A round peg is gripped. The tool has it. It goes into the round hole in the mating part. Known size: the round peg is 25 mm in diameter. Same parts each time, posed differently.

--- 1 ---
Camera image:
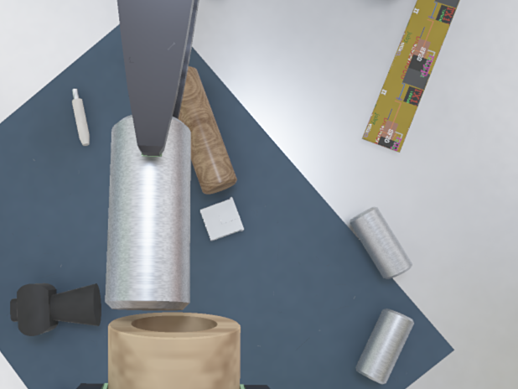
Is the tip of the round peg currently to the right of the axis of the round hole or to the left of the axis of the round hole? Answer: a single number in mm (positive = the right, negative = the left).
-8.0
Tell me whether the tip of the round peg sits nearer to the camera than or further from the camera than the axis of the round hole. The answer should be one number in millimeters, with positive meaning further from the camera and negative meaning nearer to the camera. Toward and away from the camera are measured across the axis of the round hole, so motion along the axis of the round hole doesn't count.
0.3
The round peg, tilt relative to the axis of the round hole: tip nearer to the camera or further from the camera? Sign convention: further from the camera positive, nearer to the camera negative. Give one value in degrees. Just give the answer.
-11
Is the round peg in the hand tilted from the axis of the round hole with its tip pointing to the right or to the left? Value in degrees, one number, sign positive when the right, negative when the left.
-1
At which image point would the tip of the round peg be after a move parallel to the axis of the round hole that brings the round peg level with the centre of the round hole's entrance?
[147, 322]

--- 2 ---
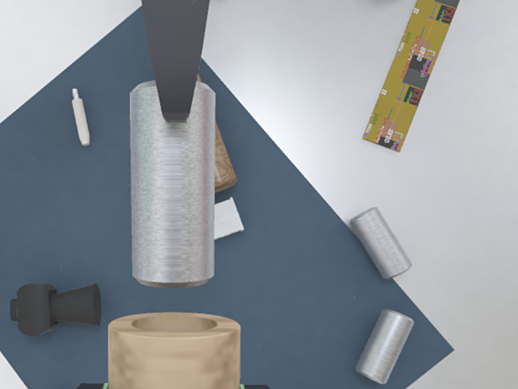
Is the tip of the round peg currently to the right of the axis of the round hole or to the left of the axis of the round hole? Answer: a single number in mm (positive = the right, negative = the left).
-0.4
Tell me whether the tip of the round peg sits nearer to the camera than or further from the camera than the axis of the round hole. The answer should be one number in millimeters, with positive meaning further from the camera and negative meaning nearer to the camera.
5.1
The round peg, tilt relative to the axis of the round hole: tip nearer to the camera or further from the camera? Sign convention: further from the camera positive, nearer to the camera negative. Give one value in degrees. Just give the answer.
6
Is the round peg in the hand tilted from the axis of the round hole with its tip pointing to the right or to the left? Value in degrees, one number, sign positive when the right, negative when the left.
1
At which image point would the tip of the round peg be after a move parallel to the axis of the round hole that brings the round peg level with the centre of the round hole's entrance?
[172, 319]

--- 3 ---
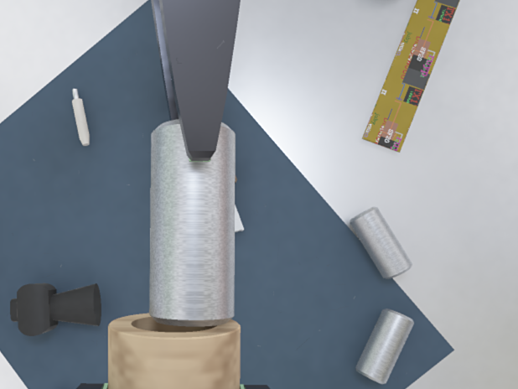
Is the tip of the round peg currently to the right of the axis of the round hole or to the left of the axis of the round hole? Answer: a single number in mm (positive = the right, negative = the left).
5.1
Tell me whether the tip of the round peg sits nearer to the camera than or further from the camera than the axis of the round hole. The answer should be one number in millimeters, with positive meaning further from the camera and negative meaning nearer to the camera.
-0.4
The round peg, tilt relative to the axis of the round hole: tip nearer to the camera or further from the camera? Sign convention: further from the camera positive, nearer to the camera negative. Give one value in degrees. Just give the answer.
-3
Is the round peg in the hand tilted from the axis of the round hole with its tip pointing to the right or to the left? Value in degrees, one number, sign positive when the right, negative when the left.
0
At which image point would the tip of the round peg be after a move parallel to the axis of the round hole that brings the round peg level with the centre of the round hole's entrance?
[191, 323]

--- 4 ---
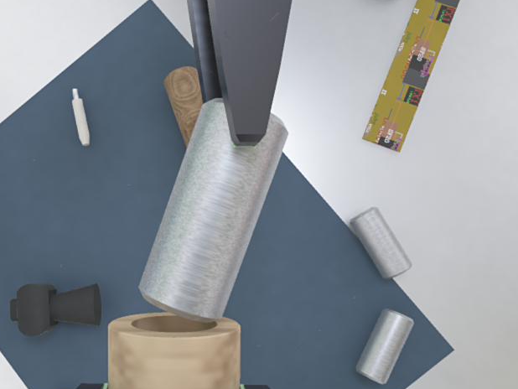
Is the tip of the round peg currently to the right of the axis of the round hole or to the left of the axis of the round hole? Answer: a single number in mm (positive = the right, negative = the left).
1.0
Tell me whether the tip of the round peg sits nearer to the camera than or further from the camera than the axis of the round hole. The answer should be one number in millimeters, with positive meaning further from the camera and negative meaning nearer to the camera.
-5.7
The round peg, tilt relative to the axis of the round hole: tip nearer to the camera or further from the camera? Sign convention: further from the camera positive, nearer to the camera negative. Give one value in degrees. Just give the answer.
3
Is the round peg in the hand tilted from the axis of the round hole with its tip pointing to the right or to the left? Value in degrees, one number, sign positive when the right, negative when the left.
-19
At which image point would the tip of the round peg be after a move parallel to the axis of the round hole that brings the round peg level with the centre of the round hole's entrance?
[177, 327]

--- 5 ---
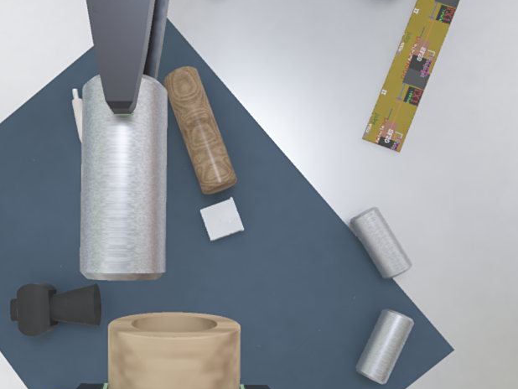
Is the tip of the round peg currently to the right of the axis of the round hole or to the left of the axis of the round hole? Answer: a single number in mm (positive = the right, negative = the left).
-15.2
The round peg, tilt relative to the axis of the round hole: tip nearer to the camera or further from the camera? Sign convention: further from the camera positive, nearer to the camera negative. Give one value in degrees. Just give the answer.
-2
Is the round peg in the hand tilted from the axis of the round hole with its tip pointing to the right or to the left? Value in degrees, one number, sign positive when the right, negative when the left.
0
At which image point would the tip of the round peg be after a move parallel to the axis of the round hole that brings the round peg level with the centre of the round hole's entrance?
[122, 323]

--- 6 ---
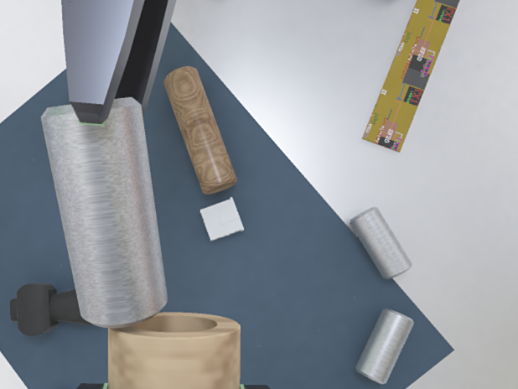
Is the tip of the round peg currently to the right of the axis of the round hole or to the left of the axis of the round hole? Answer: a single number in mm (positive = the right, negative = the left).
-14.3
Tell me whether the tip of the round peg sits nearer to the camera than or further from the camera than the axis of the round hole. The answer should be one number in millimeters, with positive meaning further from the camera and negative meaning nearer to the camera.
-3.7
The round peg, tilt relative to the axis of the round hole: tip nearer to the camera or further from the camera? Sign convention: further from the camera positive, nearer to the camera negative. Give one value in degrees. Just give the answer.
16
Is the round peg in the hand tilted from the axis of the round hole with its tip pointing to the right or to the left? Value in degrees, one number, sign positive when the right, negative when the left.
8
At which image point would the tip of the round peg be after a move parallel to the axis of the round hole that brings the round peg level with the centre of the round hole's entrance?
[125, 325]

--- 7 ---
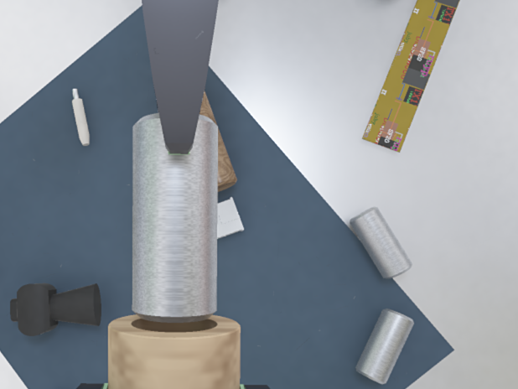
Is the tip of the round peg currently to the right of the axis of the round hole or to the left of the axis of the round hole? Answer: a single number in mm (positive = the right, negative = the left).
0.0
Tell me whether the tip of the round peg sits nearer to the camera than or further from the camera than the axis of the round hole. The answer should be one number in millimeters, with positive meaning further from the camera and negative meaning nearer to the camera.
0.0
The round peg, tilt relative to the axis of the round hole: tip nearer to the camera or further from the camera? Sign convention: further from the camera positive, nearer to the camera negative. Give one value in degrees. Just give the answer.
0
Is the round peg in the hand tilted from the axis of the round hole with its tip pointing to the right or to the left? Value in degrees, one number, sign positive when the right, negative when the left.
0
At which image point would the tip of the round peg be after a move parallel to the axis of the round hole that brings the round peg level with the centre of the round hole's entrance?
[174, 323]

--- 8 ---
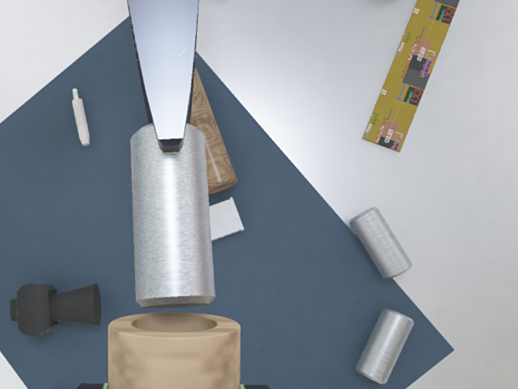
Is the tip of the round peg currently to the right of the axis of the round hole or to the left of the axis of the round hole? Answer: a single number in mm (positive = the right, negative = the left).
0.5
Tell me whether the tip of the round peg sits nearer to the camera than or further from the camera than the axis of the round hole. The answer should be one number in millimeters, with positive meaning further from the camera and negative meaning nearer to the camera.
7.8
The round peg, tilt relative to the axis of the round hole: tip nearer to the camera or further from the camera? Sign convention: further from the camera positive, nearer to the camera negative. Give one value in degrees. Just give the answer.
-12
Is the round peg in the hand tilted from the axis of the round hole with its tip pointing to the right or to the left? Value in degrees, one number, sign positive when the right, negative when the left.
3
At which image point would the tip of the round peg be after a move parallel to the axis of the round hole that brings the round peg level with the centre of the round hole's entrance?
[175, 318]
